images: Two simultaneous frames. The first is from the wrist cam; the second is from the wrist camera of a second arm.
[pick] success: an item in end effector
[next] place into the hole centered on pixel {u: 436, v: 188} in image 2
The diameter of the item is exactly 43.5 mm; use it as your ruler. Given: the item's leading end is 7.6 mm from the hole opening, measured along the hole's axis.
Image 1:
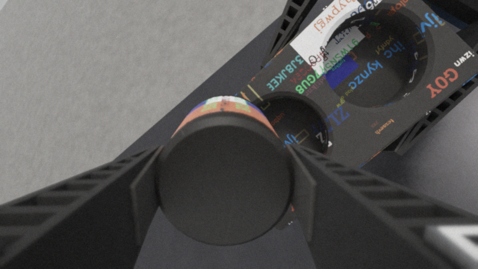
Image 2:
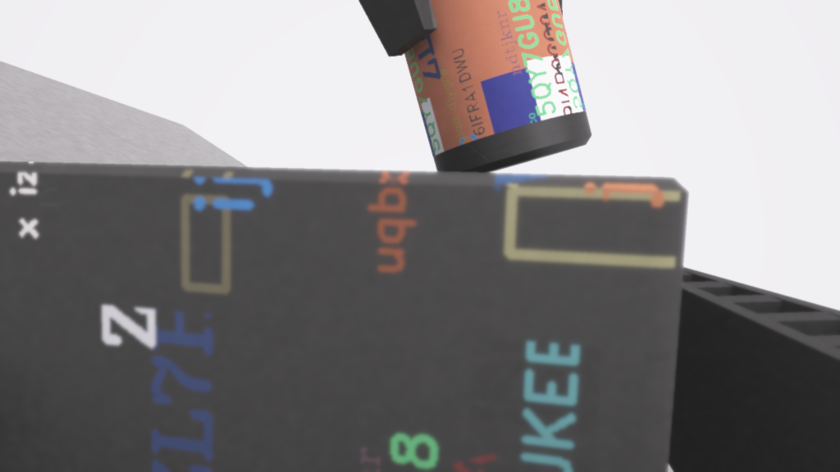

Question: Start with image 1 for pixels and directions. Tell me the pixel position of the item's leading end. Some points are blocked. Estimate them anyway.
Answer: [226, 138]

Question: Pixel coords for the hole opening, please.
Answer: [281, 140]

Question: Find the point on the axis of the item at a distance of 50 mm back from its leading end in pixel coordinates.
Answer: [225, 180]

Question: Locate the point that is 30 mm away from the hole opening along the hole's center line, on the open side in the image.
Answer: [277, 148]

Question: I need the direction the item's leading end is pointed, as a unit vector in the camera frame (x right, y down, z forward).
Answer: [-0.04, -0.26, 0.96]

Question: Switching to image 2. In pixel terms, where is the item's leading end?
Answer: [514, 164]

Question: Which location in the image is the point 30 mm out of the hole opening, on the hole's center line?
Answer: [440, 68]

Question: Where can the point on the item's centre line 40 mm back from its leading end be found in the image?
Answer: [477, 25]

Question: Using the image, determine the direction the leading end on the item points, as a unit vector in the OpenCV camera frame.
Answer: [0.27, 0.96, 0.08]

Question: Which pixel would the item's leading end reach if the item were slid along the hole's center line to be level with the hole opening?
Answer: [513, 191]

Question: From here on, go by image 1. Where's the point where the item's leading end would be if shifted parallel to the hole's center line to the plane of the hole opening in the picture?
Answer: [230, 136]

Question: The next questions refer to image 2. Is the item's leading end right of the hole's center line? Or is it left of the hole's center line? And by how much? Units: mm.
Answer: Right, 20.7 mm

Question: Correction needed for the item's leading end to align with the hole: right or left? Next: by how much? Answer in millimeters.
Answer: Left, 20.7 mm

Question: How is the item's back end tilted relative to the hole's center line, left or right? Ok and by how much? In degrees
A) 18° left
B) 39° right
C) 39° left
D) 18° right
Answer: A

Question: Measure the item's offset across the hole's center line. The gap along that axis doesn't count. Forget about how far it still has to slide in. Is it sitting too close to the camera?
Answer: No

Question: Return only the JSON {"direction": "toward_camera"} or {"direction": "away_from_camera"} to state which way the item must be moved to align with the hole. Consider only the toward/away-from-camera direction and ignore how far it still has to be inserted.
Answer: {"direction": "toward_camera"}

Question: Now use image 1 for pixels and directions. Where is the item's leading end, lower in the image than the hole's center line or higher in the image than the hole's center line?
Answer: Higher

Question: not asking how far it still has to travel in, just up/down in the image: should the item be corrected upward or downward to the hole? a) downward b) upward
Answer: a
